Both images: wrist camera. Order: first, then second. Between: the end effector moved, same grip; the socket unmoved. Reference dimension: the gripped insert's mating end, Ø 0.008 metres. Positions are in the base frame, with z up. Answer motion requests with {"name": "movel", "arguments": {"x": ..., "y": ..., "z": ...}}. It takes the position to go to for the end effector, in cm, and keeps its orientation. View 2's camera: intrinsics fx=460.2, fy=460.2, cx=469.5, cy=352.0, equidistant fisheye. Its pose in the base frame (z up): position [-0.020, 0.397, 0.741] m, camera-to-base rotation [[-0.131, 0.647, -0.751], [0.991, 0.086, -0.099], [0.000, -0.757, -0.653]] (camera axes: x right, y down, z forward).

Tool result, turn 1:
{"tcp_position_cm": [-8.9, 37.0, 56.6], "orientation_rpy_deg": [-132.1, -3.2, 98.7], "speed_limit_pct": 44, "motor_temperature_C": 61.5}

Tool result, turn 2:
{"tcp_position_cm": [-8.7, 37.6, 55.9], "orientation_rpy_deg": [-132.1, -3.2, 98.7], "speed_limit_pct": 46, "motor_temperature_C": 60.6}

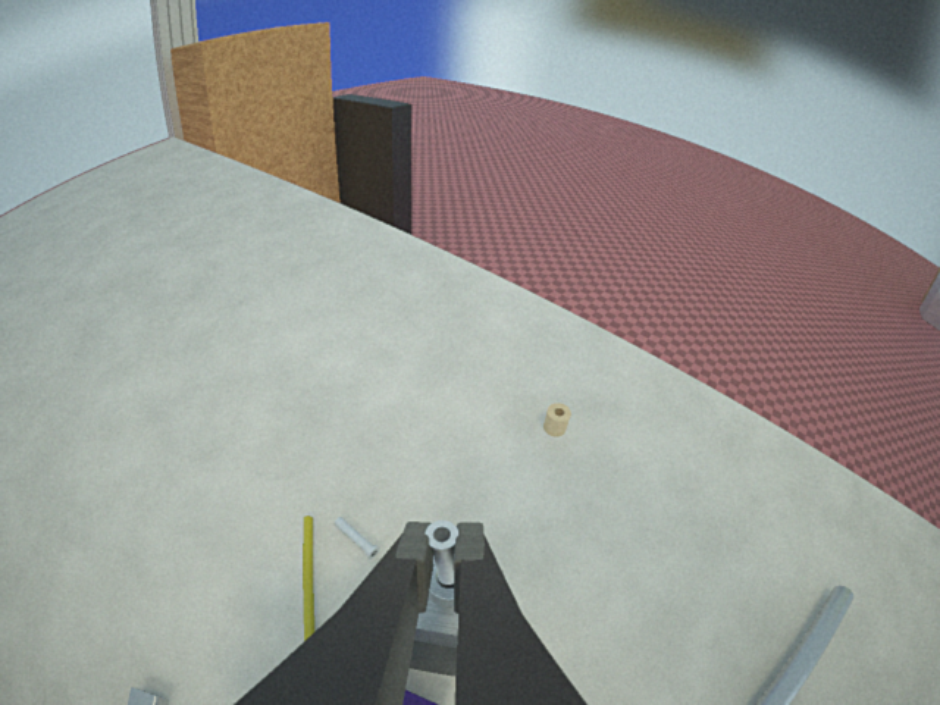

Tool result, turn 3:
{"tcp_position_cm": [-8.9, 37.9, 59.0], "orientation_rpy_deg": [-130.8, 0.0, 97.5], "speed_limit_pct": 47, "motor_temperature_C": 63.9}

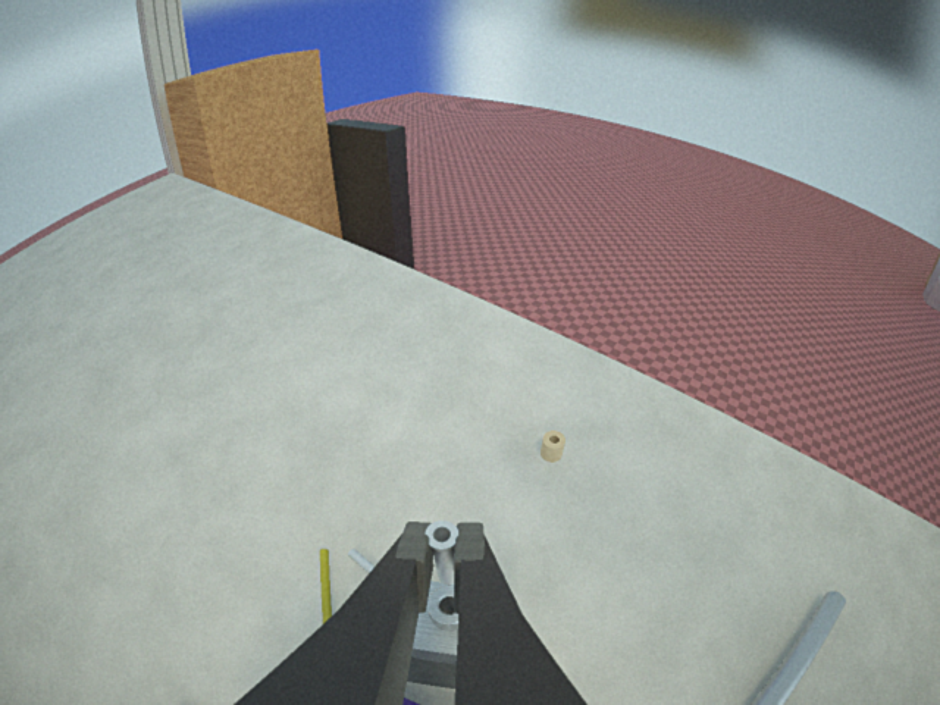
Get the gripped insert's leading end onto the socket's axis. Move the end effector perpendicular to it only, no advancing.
{"name": "movel", "arguments": {"x": -9.1, "y": 37.7, "z": 59.0}}

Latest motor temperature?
63.9 C

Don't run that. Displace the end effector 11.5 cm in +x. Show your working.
Now at [-8.9, 37.9, 59.0]
Move by [11.5, 0.0, 0.0]
x: -8.9 + 11.5 = 2.6
y: 37.9 + 0.0 = 37.9
z: 59.0 + 0.0 = 59.0
Final answer: {"name": "movel", "arguments": {"x": 2.6, "y": 37.9, "z": 59.0}}

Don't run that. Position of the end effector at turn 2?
[-8.7, 37.6, 55.9]
